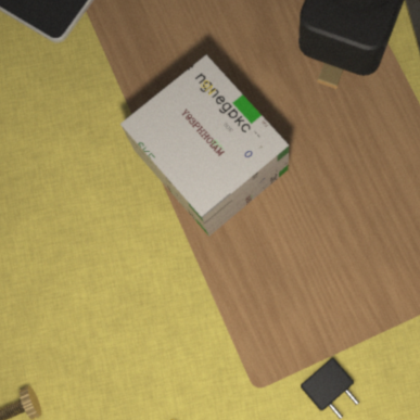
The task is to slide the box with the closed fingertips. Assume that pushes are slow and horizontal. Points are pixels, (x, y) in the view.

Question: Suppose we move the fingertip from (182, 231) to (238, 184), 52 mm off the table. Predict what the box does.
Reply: It slides, and turns counterclockwise by about 35° (seen from above).
